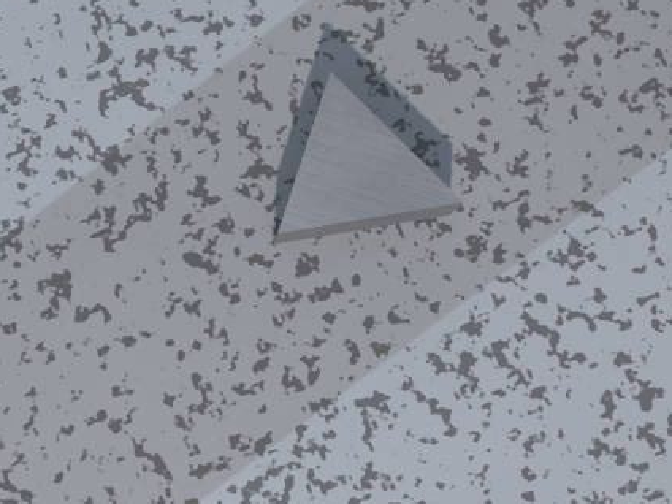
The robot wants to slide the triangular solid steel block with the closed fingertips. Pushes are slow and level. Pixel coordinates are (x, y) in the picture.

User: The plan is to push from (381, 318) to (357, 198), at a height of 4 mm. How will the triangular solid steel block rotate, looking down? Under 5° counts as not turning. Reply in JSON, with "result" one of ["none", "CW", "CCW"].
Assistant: {"result": "none"}
